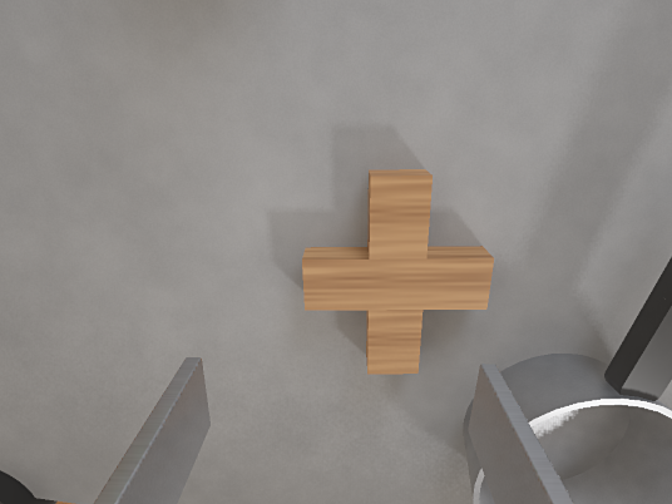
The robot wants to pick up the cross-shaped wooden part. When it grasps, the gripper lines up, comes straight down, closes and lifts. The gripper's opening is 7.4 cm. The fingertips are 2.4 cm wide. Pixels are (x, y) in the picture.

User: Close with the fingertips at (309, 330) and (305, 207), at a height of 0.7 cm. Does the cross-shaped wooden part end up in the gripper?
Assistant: Yes.
